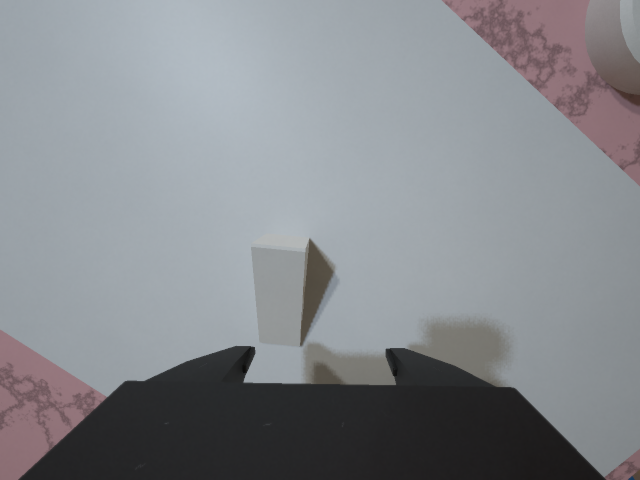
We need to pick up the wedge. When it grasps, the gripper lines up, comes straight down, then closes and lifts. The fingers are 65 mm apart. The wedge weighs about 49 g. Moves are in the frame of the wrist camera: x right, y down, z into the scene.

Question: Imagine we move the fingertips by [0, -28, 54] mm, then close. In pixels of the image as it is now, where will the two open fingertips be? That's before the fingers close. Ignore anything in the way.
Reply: [274, 277] and [364, 278]

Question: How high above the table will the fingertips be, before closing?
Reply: 5 mm

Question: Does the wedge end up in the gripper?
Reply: No.
